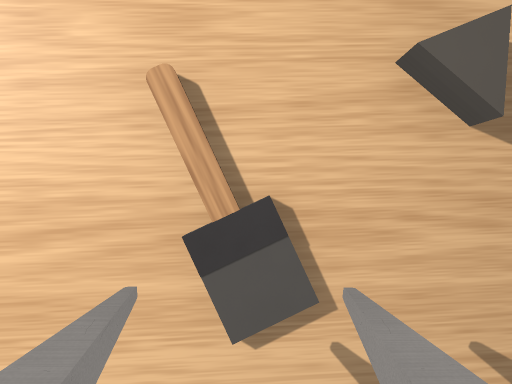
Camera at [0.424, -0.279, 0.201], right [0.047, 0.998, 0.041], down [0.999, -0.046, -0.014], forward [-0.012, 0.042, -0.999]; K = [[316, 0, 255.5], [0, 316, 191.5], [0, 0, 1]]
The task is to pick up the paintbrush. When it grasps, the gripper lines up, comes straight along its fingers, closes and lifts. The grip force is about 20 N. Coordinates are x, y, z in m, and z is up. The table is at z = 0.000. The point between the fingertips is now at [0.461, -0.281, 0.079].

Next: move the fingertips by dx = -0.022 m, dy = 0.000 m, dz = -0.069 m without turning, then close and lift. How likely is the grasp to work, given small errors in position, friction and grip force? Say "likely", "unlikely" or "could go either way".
could go either way

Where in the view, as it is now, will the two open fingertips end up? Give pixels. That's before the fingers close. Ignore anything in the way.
[173, 220] and [305, 221]

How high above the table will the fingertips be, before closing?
0.011 m

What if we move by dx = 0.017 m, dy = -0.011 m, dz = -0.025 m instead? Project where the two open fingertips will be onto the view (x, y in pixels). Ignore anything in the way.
[133, 314] and [305, 314]

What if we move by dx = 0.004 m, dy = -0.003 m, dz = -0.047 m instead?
[161, 272] and [310, 273]

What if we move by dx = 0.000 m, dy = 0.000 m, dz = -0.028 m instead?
[157, 273] and [324, 274]

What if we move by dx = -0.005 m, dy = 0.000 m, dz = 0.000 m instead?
[136, 278] and [342, 279]

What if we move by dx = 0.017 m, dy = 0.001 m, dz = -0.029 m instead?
[162, 307] and [327, 308]

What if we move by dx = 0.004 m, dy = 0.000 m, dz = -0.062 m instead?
[173, 266] and [309, 267]

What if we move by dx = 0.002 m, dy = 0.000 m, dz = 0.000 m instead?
[137, 296] and [343, 296]
